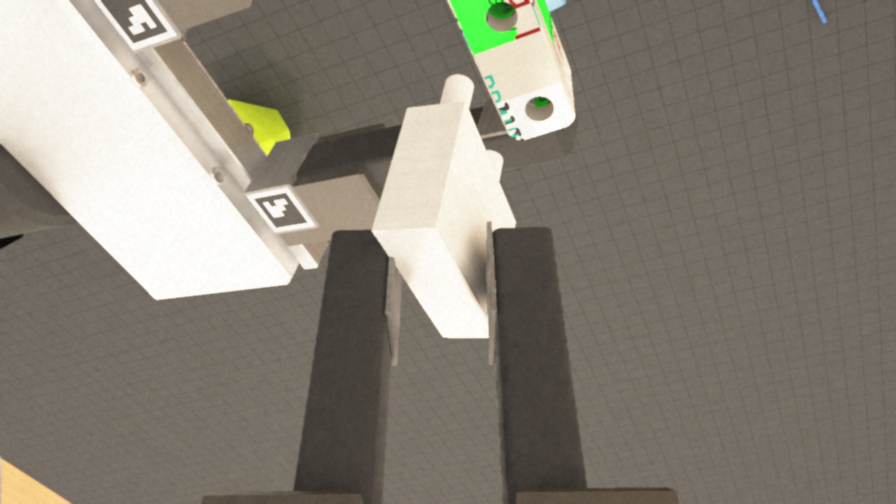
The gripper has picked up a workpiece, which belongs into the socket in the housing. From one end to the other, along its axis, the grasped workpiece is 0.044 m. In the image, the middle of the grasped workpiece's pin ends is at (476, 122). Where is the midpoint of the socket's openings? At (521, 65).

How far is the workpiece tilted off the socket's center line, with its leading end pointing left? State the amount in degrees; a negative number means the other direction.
-6.7
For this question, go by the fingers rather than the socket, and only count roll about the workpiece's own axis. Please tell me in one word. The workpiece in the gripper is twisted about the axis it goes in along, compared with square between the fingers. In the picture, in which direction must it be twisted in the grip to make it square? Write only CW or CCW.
CW
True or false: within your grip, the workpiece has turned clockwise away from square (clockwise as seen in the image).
False
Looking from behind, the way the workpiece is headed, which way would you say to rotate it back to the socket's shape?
Counterclockwise.
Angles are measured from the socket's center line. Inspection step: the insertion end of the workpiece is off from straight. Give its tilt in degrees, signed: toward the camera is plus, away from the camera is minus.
13.2°
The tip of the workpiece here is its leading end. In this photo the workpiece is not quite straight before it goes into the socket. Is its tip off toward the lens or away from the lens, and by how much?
Toward the lens, 13.2°
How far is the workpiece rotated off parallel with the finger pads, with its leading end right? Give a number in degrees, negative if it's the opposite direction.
10.6
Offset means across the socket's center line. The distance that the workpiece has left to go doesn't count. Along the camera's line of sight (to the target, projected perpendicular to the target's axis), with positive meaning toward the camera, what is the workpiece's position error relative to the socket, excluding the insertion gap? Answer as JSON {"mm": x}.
{"mm": -12.5}
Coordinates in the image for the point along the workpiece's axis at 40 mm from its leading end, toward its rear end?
(443, 272)
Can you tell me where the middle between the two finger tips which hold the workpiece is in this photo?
(442, 249)
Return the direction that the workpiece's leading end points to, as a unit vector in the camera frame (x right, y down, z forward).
[0.18, -0.82, 0.54]
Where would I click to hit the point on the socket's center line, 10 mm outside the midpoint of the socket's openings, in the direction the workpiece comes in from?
(521, 89)
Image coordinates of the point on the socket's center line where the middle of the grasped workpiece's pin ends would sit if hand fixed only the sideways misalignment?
(521, 73)
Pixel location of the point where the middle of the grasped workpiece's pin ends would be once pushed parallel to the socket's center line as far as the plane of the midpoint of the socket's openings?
(476, 113)
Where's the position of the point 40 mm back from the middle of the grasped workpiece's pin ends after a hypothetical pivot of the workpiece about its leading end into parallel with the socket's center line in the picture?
(467, 243)
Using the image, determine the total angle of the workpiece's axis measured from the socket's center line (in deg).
14.8°
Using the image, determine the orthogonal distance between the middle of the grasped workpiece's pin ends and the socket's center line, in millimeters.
15.7 mm
